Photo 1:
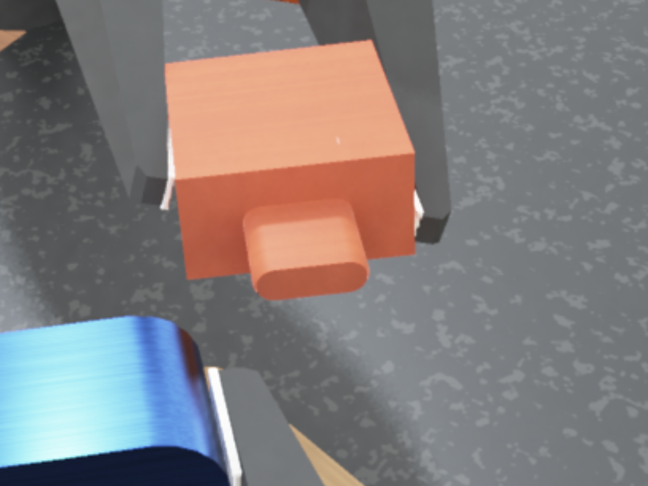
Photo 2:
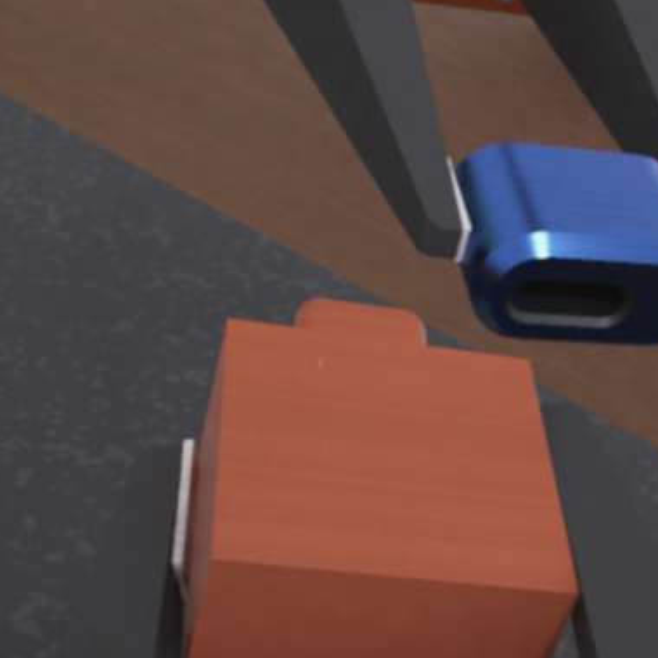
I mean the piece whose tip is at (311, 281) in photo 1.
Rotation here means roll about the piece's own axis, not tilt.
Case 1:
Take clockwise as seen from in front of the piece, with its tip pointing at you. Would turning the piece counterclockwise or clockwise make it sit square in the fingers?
Clockwise
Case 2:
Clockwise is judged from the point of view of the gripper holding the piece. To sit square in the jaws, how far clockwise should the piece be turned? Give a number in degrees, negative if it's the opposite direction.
-17
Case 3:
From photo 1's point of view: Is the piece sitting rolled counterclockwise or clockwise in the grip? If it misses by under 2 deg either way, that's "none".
Counterclockwise
